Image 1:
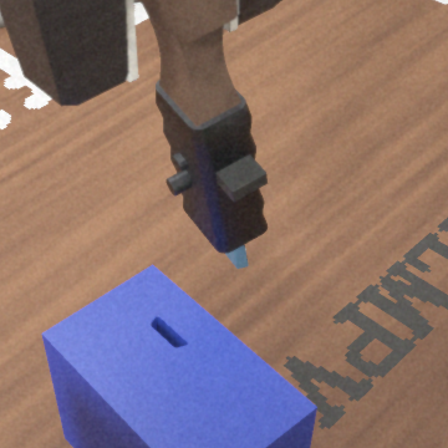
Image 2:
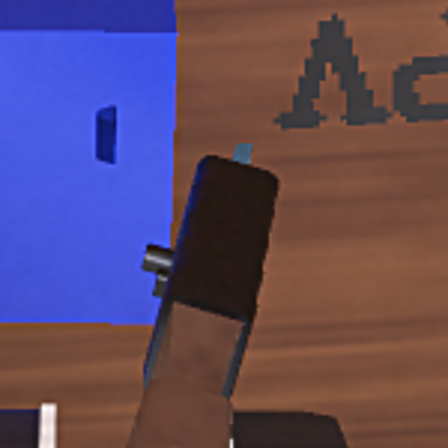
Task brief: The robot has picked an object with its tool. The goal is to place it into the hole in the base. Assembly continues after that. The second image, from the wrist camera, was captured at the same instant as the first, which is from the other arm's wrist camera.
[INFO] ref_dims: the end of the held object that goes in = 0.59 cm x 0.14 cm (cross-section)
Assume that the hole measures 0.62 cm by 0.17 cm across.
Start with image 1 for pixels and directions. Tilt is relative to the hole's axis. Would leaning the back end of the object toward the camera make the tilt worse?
Yes
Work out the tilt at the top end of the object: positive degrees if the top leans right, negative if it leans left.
-9°
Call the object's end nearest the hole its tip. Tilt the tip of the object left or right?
Left
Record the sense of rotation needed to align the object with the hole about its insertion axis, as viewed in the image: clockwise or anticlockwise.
anticlockwise
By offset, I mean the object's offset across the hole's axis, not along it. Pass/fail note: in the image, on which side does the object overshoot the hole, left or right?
Right
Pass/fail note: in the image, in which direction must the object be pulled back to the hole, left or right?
Left
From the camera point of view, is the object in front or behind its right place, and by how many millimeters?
Behind, 8 mm
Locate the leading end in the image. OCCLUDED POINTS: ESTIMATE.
(232, 254)
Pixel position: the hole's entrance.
(167, 332)
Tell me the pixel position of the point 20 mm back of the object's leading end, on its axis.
(210, 145)
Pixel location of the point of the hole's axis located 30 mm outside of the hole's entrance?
(159, 150)
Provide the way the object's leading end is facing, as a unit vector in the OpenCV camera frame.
[0.19, 0.58, 0.79]
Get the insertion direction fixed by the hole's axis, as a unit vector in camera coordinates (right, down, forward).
[0.03, 0.67, 0.74]
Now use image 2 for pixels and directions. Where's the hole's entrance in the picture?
(106, 135)
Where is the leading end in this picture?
(237, 168)
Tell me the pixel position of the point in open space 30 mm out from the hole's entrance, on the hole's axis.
(107, 340)
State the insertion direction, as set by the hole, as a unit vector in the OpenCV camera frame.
[-0.01, -0.37, 0.93]
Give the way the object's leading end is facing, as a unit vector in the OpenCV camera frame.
[0.18, -0.34, 0.92]
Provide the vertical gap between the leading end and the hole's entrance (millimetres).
6
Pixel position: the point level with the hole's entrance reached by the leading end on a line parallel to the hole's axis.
(233, 132)
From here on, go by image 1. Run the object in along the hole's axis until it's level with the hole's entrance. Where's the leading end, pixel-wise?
(231, 286)
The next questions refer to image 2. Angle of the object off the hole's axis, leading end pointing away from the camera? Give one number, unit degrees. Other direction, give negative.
2
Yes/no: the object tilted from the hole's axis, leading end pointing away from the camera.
yes
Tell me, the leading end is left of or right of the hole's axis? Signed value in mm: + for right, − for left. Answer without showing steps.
12
